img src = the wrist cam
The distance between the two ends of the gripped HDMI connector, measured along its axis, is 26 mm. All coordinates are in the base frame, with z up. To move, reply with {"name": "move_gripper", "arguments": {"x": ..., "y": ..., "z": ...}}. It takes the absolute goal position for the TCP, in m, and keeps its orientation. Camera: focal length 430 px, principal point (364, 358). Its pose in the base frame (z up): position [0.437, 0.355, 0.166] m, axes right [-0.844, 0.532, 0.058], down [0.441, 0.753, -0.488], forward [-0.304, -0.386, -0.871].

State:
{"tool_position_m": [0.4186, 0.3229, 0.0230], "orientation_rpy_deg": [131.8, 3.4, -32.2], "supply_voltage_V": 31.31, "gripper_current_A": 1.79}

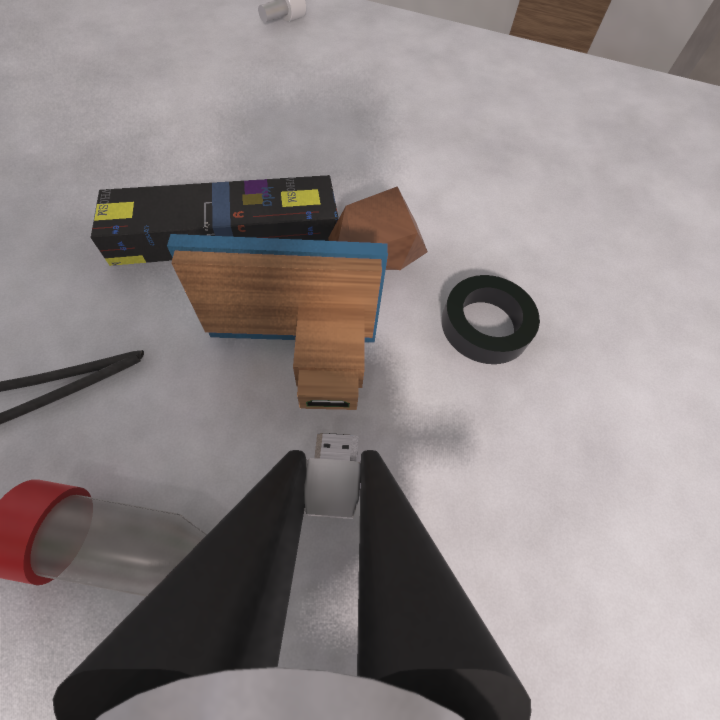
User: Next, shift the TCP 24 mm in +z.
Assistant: {"name": "move_gripper", "arguments": {"x": 0.4186, "y": 0.3229, "z": 0.0470}}

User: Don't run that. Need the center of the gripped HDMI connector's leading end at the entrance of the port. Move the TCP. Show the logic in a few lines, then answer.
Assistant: Now at [0.4186, 0.3229, 0.0230]
Move by [-0.0029, -0.0117, 0.0002]
x: 0.4186 - 0.0029 = 0.4157
y: 0.3229 - 0.0117 = 0.3112
z: 0.0230 + 0.0002 = 0.0232
Final answer: {"name": "move_gripper", "arguments": {"x": 0.4157, "y": 0.3112, "z": 0.0232}}
